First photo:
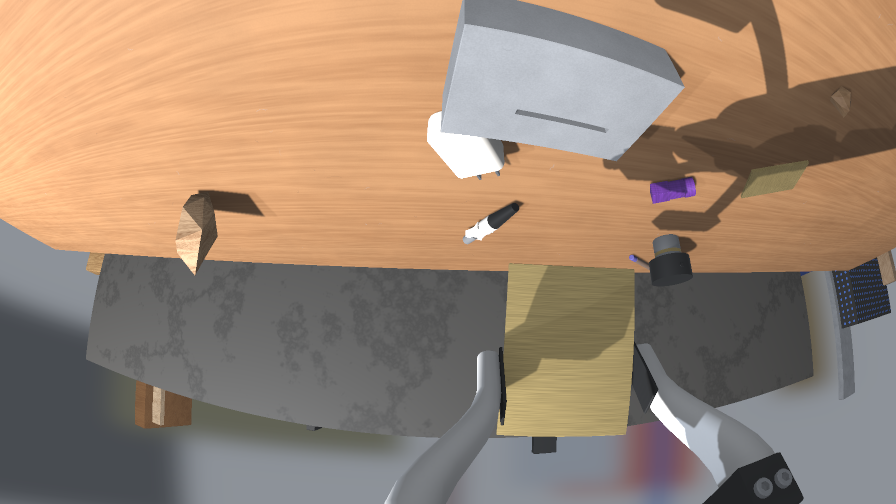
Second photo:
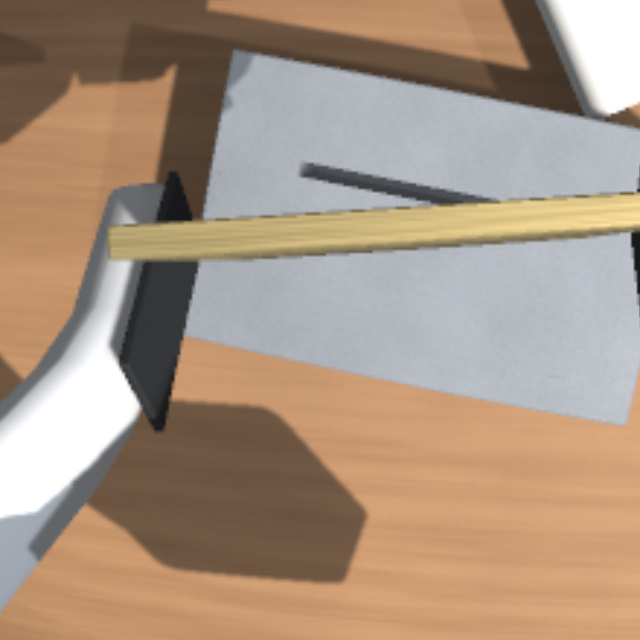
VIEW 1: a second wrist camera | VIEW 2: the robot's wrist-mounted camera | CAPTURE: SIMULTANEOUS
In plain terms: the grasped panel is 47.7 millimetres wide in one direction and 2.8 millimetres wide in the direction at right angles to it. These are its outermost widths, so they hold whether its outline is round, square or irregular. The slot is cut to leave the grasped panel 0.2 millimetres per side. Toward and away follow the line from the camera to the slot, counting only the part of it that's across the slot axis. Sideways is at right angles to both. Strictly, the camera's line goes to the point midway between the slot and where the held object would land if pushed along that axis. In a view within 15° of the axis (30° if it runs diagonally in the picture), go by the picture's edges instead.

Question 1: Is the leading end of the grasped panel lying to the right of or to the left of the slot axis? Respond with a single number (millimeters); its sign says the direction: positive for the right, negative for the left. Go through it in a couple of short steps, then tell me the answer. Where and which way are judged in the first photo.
Leading end at [573, 266], slot at [564, 121]
Gap along the axis ≈ 71.7 mm
Pushed straight in, it lands at [552, 115]
Its miss has a component of 10.7 px to the left
Scale that way ≈ 2.13 px/mm
Offset = 10.7 / 2.13 = 5.0 mm
Final answer: -5.0
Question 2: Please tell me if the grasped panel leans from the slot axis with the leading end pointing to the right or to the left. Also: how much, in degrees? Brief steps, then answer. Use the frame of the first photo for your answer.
Leading end at [573, 266]
50 mm back along its center line: [566, 405]
If it were straight, that would be at [579, 407]
The difference has a component of 13.8 px to the left
At about 2.85 px/mm, that's 13.8 / 2.85 = 4.8 mm
Its tail end leans asin(4.8 / 50) = 6° that way, so its leading end points to the right
Final answer: Right, 6°
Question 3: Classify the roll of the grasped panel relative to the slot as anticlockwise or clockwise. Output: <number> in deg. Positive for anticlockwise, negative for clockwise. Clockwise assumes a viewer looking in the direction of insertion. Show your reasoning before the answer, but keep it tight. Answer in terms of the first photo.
Across its leading end, its midline runs from [508, 263] to [632, 269]
Matched to the slot, that would run from [512, 260] to [625, 272]
So it's rolled about 15° anticlockwise
Final answer: +15
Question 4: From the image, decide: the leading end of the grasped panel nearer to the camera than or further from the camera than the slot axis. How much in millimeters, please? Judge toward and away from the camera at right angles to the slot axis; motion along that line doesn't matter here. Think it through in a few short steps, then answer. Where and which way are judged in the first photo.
Leading end at [573, 266], slot at [564, 121]
Gap along the axis ≈ 71.7 mm
Pushed straight in, it lands at [552, 115]
Its miss has a component of 6.9 px nearer to the camera
Scale that way ≈ 1.4 px/mm
Offset = 6.9 / 1.4 = 4.9 mm
Final answer: Nearer, 4.9 mm
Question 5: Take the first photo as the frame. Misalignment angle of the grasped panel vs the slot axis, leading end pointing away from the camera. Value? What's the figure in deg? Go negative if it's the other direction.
-5
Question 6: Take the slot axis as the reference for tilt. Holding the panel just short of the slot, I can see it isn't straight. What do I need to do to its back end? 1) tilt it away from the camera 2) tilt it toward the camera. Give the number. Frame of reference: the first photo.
2
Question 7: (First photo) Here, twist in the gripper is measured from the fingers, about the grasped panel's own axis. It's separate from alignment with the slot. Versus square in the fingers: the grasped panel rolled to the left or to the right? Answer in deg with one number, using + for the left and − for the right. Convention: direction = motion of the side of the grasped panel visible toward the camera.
+3
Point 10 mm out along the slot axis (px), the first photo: [567, 137]
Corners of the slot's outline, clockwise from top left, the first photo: [517, 109], [609, 129], [606, 133], [514, 113]
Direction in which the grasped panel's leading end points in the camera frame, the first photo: [0.08, -0.97, 0.24]
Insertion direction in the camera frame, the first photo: [0.02, -0.94, 0.35]
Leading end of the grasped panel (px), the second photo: [414, 239]
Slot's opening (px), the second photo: [411, 190]
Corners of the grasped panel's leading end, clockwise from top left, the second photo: [244, 240], [583, 218], [585, 238], [245, 260]
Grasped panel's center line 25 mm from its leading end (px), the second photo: [410, 235]
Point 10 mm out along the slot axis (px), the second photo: [406, 193]
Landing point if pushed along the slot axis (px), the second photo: [441, 205]
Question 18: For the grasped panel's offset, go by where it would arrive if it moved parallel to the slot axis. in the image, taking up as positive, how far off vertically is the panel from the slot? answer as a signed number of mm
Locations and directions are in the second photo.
-3.0 mm
